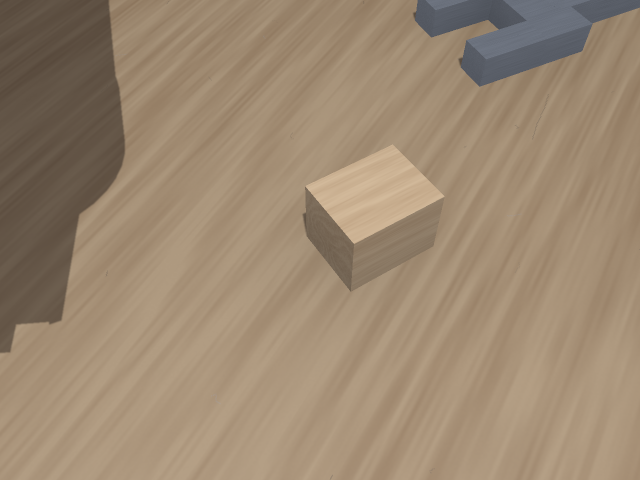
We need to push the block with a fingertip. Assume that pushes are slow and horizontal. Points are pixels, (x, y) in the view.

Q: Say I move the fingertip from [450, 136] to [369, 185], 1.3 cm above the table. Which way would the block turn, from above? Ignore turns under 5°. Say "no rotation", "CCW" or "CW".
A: CCW
